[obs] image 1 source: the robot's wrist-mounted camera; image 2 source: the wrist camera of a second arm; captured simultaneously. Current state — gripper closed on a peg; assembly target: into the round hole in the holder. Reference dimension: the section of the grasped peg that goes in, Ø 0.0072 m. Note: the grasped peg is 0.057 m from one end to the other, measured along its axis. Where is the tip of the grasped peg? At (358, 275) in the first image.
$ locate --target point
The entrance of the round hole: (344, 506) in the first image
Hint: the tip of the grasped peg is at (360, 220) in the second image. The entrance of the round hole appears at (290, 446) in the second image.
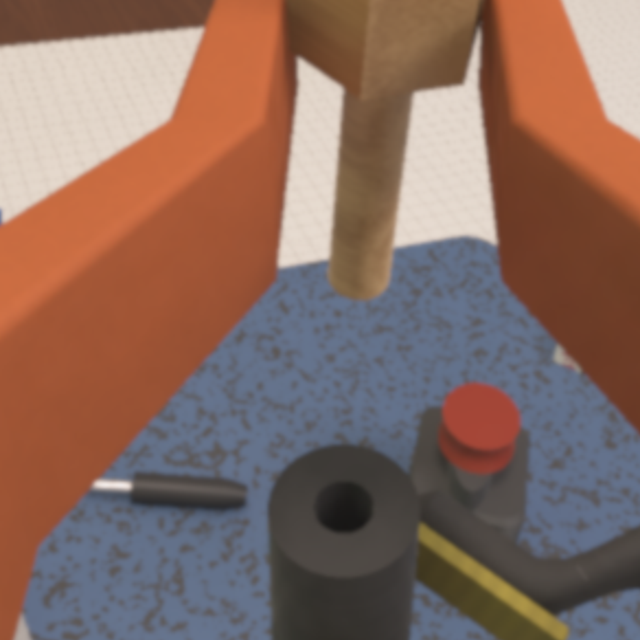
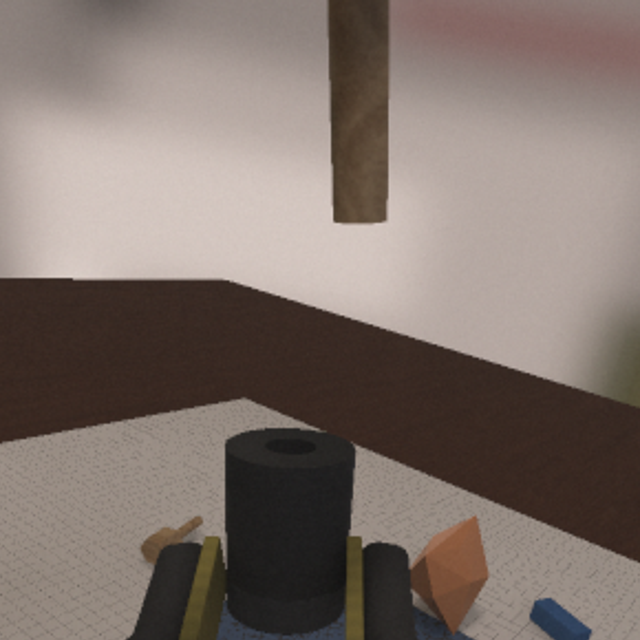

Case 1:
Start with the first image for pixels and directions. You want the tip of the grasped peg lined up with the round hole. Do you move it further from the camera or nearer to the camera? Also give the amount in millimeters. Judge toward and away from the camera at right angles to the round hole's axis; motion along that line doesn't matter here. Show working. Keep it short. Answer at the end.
The first image: tip at (358, 275), round hole at (344, 506)
The second image: tip at (360, 220), round hole at (290, 446)
Let g be the gap along the axis, d the offset away from the first image's camera, and s the offset to the right in the first image
s ≈ 1.0 mm
In the first image it looks 24.9 mm out along the axis: 0.59 g + 0.81 d = 24.9
In the second image it looks 29.8 mm out along the axis: 0.95 g + 0.13 d - 0.27 s = 29.8
Solving: g = 30.5 mm, d = 8.5 mm
Final answer: nearer, 8.5 mm
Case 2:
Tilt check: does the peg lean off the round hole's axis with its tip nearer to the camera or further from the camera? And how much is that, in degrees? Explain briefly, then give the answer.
Tip at (358, 275)
30 mm back along its center line: (379, 79)
If it were straight, that would be at (364, 57)
The difference has a component of 19.6 px nearer to the camera
At about 5.36 px/mm, that's 19.6 / 5.36 = 3.7 mm
Its tail end leans asin(3.7 / 30) = 7° that way, so its tip points further from the camera
Final answer: further, 7°
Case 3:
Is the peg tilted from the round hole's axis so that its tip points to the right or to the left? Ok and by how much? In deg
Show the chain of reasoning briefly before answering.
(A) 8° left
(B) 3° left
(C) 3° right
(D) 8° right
Tip at (358, 275)
30 mm back along its center line: (379, 79)
If it were straight, that would be at (364, 57)
The difference has a component of 15.2 px to the right
At about 9.88 px/mm, that's 15.2 / 9.88 = 1.5 mm
Its tail end leans asin(1.5 / 30) = 3° that way, so its tip points to the left
Final answer: B
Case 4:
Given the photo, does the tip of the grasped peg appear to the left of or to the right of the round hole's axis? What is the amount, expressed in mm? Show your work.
Tip at (358, 275), round hole at (344, 506)
Gap along the axis ≈ 30.4 mm
Pushed straight in, it lands at (353, 449)
Its miss has a component of 8.0 px to the right
Scale that way ≈ 7.85 px/mm
Offset = 8.0 / 7.85 = 1.0 mm
Final answer: right, 1.0 mm
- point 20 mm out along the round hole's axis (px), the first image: (346, 395)
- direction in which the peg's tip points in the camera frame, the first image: [-0.08, 0.78, 0.63]
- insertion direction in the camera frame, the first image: [-0.03, 0.85, 0.53]
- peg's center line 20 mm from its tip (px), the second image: (358, 33)
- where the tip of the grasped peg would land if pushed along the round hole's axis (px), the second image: (345, 443)
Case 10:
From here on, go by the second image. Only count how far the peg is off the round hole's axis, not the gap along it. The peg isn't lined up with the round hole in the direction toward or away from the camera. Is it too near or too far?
Too far
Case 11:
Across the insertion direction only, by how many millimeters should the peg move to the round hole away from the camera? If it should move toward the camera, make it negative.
-3.1 mm
